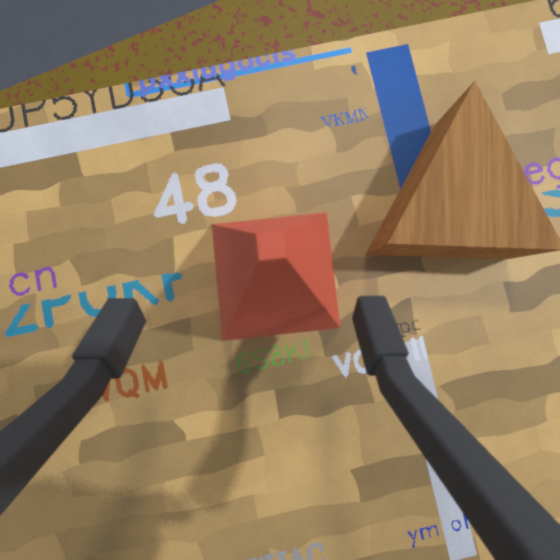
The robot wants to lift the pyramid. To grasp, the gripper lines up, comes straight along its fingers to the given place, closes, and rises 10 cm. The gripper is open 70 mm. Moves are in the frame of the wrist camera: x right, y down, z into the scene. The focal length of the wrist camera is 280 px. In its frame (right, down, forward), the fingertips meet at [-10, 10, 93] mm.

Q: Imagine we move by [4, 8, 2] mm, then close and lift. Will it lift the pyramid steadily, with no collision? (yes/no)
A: no

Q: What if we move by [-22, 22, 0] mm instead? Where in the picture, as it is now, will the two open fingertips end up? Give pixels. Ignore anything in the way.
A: [77, 377] and [289, 375]

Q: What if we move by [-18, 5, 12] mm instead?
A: [108, 318] and [296, 316]

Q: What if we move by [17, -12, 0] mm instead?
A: [192, 274] and [404, 272]

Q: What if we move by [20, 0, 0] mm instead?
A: [201, 309] and [412, 307]

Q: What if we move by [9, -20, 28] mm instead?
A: [196, 256] and [358, 255]
